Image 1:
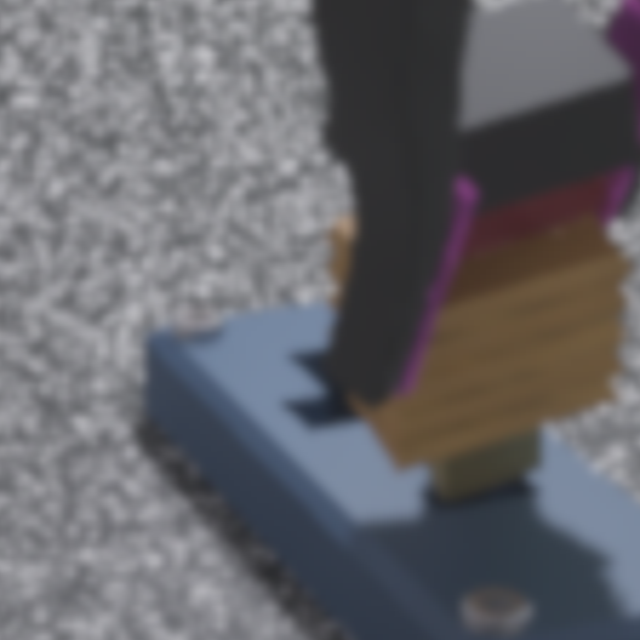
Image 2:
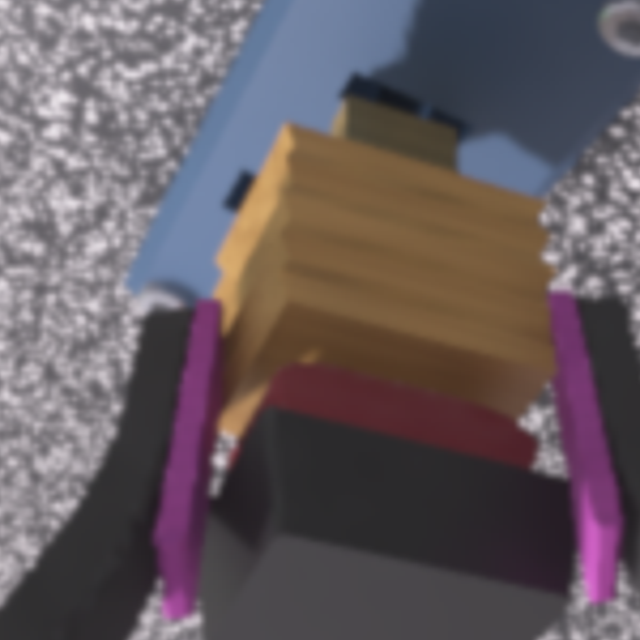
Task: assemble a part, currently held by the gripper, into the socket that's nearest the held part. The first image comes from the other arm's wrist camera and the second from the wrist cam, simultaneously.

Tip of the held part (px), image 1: (469, 453)
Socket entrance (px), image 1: (463, 477)
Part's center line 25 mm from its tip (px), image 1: (475, 280)
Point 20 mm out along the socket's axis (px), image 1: (475, 307)
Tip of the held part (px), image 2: (378, 151)
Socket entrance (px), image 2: (392, 131)
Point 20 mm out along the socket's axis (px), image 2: (332, 301)
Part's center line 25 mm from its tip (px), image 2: (382, 346)
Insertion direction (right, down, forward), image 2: [0.24, -0.75, 0.61]
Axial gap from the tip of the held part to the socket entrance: 3 mm
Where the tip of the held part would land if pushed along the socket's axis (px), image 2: (386, 129)
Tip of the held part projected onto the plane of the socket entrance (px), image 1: (468, 476)
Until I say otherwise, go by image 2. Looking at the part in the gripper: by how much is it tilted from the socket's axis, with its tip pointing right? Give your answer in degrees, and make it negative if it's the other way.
-13
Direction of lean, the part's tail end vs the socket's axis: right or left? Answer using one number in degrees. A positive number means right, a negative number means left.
13
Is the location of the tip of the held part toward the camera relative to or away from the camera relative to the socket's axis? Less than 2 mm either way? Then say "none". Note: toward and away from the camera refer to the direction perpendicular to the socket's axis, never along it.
none
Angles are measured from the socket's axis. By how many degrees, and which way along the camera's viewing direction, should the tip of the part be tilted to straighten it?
15° toward the camera
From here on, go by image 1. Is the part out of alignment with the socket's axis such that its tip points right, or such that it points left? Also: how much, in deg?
2° right
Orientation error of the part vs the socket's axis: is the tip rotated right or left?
Right
